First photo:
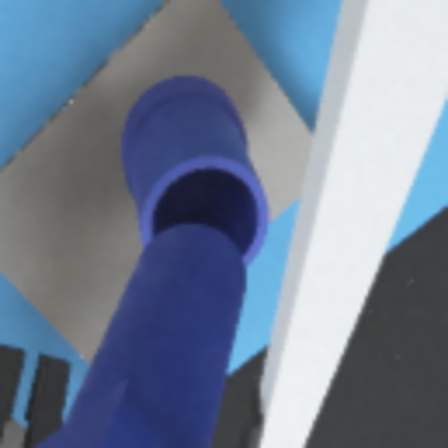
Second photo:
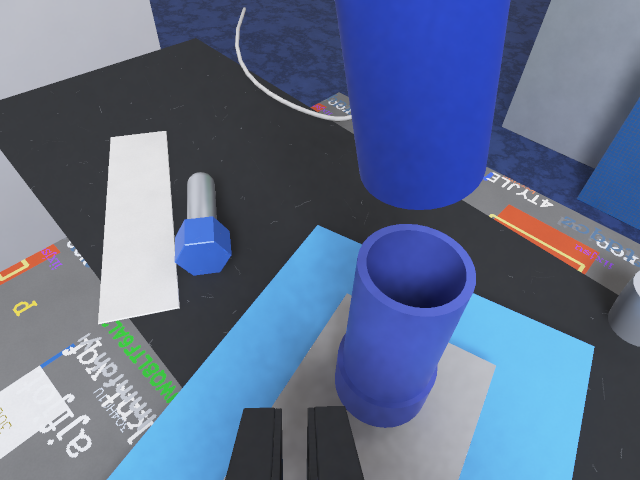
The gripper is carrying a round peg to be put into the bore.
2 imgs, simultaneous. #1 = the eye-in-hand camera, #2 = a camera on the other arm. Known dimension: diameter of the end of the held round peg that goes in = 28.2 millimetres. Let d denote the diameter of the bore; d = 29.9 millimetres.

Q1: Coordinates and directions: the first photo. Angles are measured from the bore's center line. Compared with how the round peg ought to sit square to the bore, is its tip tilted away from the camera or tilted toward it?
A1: Away from the camera
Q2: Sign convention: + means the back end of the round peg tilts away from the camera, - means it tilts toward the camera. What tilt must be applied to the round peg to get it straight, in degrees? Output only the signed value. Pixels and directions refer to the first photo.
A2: +5
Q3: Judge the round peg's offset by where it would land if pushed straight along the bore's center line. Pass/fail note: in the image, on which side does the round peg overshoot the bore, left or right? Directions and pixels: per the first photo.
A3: Left
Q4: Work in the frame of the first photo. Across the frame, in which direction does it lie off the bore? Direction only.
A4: left
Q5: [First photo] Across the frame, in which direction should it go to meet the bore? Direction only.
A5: right
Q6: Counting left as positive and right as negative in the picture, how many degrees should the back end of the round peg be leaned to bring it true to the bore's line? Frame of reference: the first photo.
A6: -11°
